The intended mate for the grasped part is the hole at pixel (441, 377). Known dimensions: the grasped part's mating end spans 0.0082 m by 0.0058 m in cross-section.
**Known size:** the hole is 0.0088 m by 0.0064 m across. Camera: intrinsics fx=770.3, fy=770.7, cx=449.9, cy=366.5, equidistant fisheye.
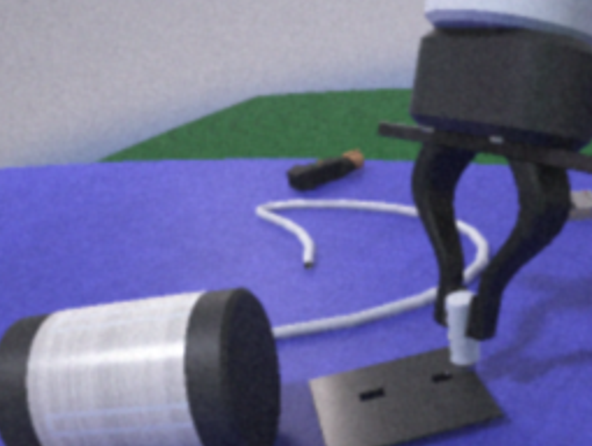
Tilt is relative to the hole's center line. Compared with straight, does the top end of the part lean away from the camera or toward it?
toward
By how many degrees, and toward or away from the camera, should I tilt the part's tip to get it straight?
7 degrees, toward the camera.
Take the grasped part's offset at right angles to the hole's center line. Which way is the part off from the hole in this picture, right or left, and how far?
Right, 9.9 mm
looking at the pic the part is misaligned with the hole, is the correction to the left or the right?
to the left
